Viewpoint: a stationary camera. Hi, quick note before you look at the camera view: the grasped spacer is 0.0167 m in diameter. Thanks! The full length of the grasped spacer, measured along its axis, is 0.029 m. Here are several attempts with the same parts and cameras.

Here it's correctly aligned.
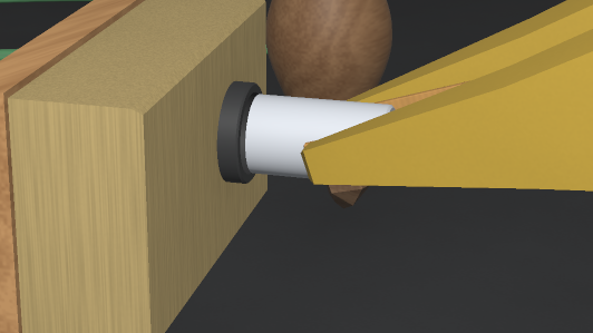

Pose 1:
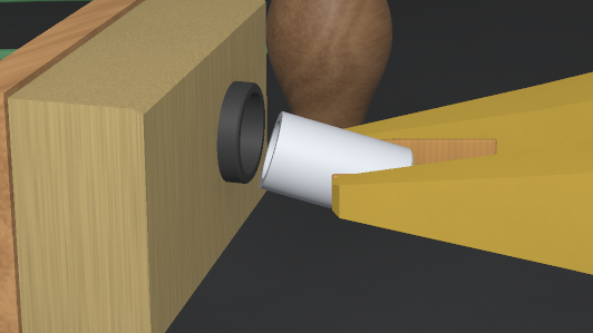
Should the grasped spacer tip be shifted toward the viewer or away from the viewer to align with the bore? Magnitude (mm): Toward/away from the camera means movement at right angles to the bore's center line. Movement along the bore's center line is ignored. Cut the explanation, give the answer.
away, 1 mm
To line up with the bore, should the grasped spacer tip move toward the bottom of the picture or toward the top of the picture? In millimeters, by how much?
up, 3 mm
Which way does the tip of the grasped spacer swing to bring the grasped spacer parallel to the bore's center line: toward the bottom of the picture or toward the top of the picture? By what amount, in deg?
down, 11°
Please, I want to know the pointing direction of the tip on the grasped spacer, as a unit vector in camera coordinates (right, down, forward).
[-0.96, -0.28, -0.07]

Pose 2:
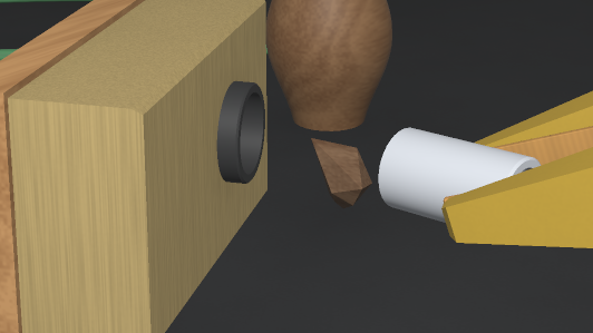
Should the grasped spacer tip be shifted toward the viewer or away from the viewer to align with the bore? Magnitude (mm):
away, 1 mm
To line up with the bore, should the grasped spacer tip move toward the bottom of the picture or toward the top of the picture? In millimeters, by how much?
up, 4 mm
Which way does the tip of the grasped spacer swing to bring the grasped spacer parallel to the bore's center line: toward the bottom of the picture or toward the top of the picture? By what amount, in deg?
down, 8°
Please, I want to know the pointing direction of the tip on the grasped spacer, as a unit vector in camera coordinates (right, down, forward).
[-0.75, -0.14, 0.65]

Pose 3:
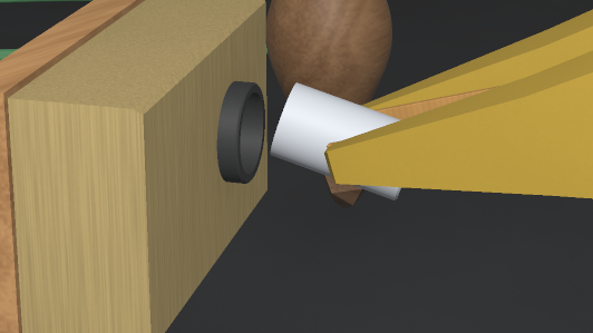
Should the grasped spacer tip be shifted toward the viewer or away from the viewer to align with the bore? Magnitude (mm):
toward, 9 mm
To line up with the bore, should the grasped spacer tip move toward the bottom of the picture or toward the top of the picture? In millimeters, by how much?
down, 4 mm
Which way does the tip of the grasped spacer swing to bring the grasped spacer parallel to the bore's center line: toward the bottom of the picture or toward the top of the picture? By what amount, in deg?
down, 15°
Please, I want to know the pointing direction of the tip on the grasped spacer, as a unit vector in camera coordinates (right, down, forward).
[-0.94, -0.33, 0.13]

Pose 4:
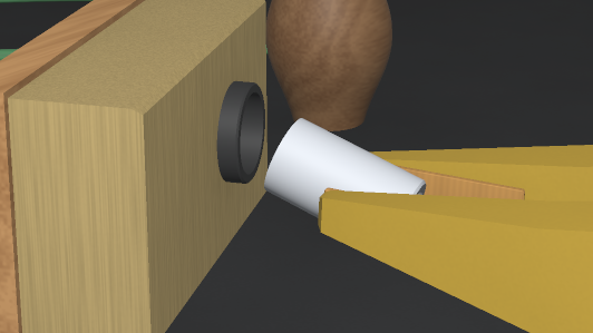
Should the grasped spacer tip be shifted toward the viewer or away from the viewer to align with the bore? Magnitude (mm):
away, 4 mm
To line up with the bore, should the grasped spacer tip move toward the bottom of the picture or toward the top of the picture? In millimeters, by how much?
up, 4 mm
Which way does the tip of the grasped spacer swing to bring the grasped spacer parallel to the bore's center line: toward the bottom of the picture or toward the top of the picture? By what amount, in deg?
down, 22°
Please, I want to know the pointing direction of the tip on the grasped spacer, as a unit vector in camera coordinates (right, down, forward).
[-0.86, -0.42, 0.27]

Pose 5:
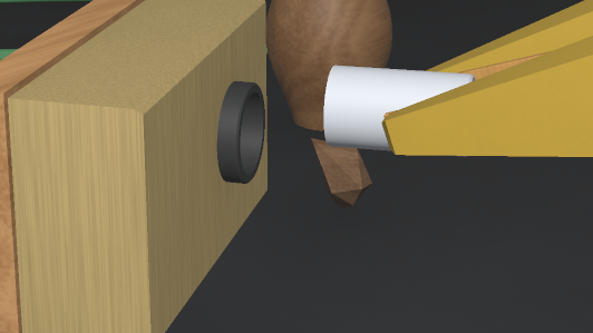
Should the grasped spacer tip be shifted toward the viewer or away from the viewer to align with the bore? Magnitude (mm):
away, 3 mm
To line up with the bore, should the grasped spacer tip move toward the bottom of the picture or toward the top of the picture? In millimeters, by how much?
down, 7 mm
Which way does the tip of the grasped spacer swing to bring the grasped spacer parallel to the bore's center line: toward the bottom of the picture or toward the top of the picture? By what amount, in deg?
up, 1°
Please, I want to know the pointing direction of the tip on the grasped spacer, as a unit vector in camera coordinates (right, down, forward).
[-0.97, -0.05, 0.25]

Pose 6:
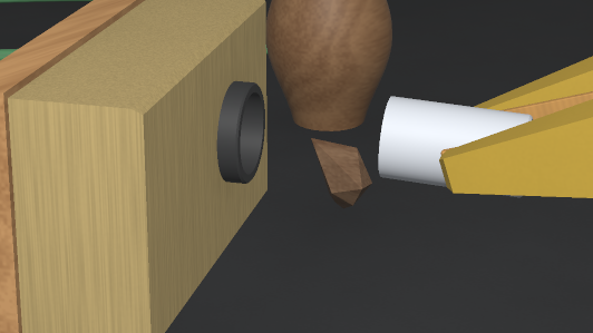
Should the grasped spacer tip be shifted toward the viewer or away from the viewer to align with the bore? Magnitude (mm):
away, 2 mm
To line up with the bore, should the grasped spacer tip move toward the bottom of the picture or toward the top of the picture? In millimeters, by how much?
down, 2 mm
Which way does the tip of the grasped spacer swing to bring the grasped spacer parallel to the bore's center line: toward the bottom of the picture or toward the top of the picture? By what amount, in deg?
down, 3°
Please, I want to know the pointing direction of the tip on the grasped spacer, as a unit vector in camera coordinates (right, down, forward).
[-0.96, -0.12, 0.24]

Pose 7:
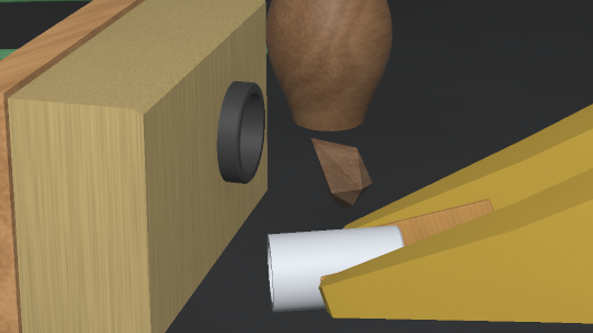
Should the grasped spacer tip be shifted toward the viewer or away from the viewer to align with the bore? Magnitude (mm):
toward, 14 mm
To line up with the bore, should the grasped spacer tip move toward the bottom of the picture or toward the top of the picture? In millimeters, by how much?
up, 29 mm
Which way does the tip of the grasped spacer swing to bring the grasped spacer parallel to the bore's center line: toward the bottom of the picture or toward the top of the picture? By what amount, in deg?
up, 10°
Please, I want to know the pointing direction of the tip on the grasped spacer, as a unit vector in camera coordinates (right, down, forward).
[-1.00, 0.06, -0.07]
